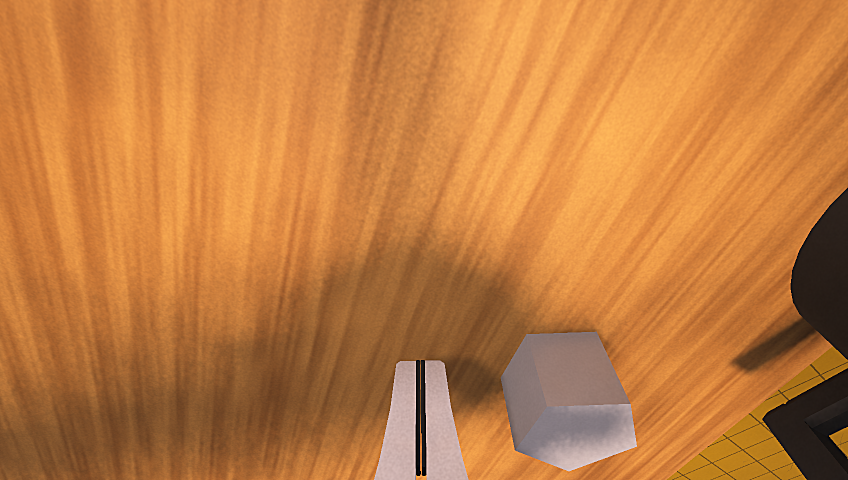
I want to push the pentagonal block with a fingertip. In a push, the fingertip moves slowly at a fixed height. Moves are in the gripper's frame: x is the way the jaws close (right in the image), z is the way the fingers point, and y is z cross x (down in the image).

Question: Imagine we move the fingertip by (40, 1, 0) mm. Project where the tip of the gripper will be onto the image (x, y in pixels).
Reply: (551, 367)

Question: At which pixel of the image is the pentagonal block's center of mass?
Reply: (566, 398)

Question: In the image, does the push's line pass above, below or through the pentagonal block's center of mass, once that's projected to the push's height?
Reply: Above it

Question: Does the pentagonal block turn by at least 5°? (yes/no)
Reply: yes
